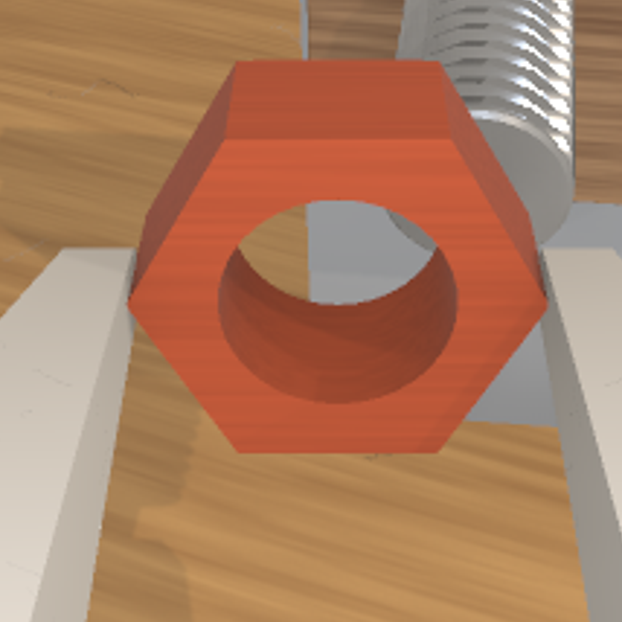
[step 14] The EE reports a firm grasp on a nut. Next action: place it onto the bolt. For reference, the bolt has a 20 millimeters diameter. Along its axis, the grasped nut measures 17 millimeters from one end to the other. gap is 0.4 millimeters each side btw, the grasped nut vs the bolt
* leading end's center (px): x=337, y=212
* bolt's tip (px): x=476, y=192
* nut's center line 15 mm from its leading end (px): x=337, y=294
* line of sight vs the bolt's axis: 39.3°
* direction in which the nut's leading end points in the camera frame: [0.00, -0.49, 0.87]
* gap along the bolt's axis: 4.4 mm
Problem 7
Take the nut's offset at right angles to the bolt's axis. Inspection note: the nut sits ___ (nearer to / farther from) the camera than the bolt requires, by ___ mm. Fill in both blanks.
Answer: Farther from, 1.2 mm
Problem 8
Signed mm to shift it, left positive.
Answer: -13.1 mm
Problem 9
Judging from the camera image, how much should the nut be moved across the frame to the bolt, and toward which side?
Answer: 13.1 mm toward the right
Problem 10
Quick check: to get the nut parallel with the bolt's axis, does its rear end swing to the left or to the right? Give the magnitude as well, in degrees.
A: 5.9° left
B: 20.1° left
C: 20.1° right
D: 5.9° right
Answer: A
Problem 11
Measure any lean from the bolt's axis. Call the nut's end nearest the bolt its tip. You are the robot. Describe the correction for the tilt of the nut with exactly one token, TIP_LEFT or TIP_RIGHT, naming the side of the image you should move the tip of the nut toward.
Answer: TIP_RIGHT
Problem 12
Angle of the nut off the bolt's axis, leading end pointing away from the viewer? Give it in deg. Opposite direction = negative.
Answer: 12.3
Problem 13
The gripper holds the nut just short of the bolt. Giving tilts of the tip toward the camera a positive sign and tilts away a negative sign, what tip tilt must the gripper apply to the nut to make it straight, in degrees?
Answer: +12.3°
